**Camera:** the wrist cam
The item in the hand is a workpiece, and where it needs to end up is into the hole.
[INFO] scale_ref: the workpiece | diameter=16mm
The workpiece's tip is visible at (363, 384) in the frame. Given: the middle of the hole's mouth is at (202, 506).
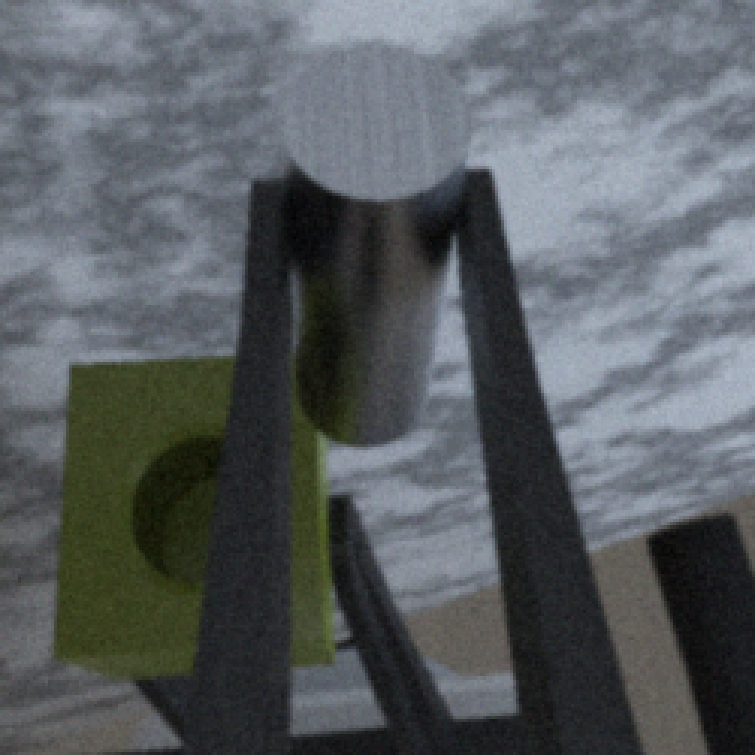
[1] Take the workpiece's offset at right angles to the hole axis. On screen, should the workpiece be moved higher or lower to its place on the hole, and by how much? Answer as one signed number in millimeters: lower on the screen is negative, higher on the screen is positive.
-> -14 mm
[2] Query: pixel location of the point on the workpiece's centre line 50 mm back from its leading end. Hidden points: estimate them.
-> (375, 152)
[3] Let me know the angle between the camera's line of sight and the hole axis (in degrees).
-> 13°
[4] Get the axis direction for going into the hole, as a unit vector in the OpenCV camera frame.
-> [-0.01, 0.45, 0.89]
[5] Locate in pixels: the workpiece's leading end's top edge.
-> (364, 324)
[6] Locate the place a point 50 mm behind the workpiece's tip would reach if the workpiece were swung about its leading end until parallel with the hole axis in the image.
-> (355, 217)
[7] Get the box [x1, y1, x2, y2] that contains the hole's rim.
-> [129, 433, 275, 582]
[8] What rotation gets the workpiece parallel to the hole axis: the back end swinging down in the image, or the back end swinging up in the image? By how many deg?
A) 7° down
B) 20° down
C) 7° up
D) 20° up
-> A
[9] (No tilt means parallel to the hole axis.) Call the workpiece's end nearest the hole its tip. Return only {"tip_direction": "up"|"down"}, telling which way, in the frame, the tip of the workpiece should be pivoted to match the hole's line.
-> {"tip_direction": "up"}
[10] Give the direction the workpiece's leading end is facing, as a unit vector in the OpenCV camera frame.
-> [-0.04, 0.56, 0.83]
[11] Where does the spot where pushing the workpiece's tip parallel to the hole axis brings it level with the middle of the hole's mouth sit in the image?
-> (363, 393)
